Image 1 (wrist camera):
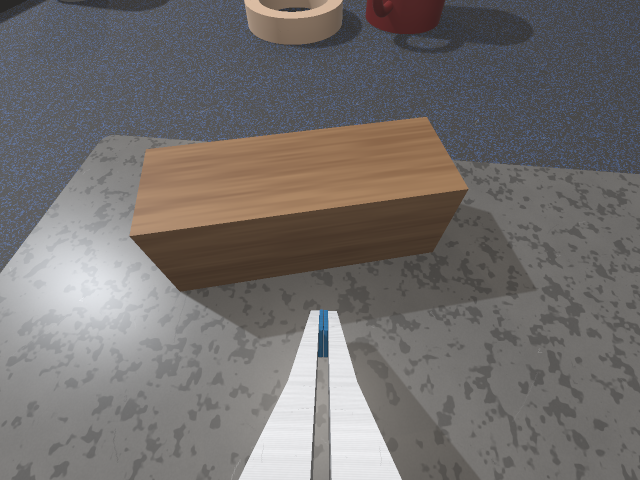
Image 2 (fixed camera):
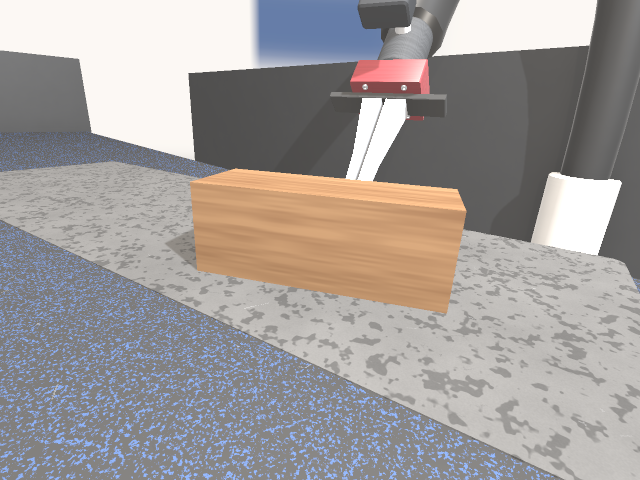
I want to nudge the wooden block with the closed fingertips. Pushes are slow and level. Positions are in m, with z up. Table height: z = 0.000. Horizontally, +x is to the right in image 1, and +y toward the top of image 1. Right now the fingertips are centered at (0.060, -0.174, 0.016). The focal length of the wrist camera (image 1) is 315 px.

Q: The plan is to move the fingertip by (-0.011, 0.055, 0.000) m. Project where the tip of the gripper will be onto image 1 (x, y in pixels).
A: (303, 227)

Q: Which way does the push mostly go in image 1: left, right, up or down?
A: up

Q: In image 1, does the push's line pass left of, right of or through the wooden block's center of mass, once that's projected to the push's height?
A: Through it

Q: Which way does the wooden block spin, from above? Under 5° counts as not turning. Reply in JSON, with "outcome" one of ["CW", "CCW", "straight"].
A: {"outcome": "straight"}

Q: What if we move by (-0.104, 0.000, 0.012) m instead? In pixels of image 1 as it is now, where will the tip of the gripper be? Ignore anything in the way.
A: (88, 313)

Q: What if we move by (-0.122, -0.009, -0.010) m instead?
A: (72, 346)

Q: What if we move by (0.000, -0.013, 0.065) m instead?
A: (325, 289)

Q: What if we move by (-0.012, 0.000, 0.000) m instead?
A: (298, 321)

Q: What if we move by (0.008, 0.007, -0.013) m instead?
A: (338, 317)
